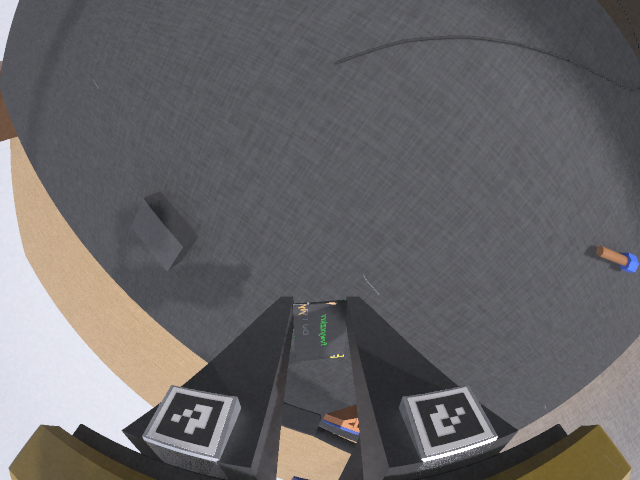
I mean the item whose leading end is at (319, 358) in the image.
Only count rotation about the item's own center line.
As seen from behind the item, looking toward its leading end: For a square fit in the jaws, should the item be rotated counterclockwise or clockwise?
Clockwise

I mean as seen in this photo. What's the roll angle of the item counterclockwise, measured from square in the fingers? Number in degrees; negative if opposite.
10.0

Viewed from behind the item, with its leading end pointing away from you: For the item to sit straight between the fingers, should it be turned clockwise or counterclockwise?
Clockwise

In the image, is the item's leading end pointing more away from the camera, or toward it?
Away

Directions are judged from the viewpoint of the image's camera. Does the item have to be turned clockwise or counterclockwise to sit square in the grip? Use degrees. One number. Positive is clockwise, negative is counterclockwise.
10.0
